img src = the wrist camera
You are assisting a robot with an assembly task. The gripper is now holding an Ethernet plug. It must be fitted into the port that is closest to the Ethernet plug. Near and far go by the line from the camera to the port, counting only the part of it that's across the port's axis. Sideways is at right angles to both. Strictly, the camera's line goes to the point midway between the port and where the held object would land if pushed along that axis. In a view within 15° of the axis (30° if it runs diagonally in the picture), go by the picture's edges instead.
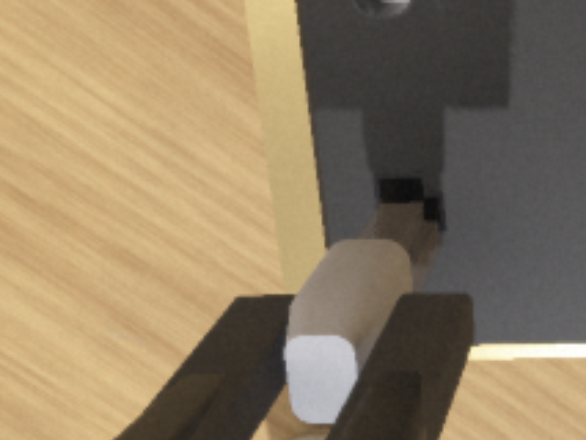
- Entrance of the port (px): (403, 212)
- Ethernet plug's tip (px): (405, 235)
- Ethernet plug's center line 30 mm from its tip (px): (331, 365)
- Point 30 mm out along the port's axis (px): (328, 337)
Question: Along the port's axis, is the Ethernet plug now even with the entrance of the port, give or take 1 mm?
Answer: Yes
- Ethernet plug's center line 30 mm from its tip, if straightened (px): (330, 366)
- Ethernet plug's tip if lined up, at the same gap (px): (403, 212)
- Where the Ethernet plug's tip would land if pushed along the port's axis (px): (405, 235)
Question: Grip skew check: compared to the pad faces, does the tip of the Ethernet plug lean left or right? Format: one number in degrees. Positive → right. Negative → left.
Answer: 0
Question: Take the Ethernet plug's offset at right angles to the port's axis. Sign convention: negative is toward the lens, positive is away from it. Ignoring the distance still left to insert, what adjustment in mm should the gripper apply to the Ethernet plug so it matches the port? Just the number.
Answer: -3.4
